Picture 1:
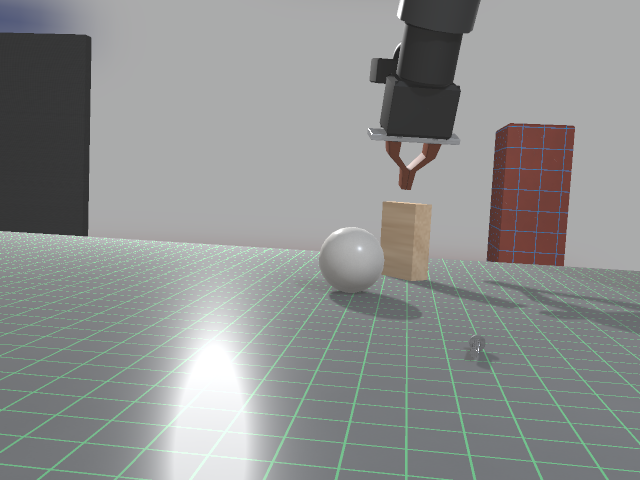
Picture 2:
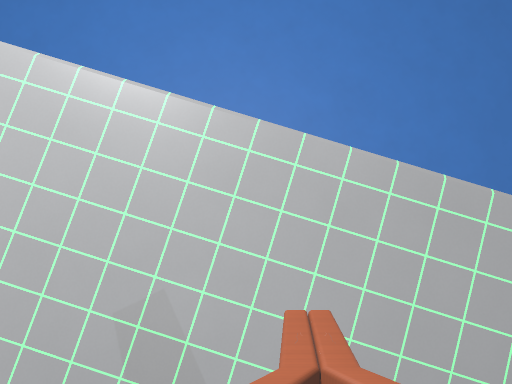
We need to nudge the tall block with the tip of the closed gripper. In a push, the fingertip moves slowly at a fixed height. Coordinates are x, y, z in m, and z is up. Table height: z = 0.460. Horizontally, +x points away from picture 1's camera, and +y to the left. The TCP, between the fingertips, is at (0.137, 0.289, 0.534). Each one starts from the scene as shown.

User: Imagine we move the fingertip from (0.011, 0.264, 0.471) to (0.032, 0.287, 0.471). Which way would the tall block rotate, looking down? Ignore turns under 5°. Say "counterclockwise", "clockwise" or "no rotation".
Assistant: no rotation

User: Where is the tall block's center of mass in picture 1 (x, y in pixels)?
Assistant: (404, 240)

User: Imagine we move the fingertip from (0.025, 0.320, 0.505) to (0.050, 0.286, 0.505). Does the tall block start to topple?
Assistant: Yes

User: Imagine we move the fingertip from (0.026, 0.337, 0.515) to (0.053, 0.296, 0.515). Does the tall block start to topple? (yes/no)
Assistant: yes

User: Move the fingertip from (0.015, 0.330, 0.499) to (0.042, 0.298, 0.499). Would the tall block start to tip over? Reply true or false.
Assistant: true

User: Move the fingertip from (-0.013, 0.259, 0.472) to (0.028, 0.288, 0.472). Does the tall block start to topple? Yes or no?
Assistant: No

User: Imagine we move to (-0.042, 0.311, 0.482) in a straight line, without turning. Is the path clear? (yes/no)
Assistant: no
